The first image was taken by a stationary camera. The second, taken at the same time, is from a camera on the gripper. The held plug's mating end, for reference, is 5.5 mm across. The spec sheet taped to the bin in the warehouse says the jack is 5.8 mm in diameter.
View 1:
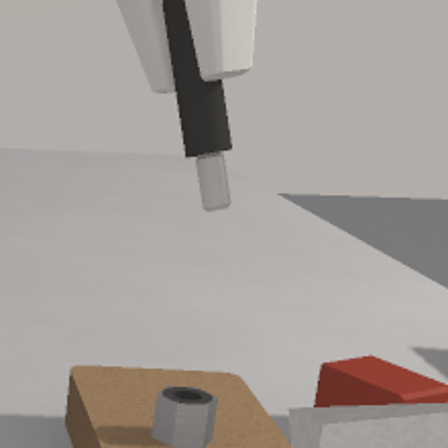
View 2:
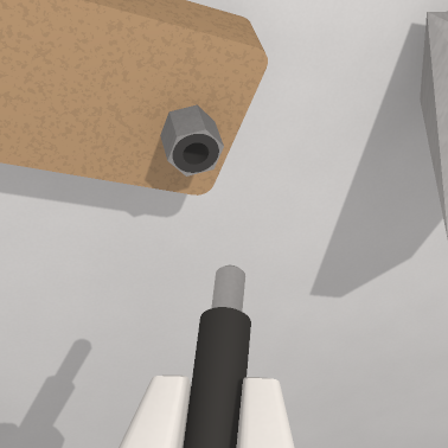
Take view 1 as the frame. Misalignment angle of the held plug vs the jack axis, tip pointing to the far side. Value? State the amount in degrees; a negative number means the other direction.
-10
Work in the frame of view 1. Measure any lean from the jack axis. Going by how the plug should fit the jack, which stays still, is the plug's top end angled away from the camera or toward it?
The top end is angled 10 degrees away from the camera.
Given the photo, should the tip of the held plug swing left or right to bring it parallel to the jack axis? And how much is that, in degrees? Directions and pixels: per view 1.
Left, 16°
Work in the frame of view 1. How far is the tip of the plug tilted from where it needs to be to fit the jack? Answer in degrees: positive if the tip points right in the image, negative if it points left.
+16°
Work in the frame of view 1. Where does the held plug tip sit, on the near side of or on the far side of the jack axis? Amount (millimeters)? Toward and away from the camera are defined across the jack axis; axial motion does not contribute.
Far side, 1.9 mm
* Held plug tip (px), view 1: [217, 210]
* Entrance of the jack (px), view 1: [187, 395]
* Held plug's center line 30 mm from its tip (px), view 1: [194, 54]
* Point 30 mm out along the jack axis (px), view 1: [207, 251]
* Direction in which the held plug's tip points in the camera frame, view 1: [0.18, 0.98, 0.13]
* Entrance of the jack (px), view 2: [195, 153]
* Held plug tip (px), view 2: [231, 271]
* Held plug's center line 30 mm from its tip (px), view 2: [214, 420]
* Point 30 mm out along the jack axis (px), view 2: [226, 247]
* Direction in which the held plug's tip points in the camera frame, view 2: [0.07, -0.82, 0.56]
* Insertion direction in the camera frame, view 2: [-0.25, -0.73, 0.64]
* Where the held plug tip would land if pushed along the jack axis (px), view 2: [191, 147]
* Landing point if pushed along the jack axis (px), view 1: [192, 393]
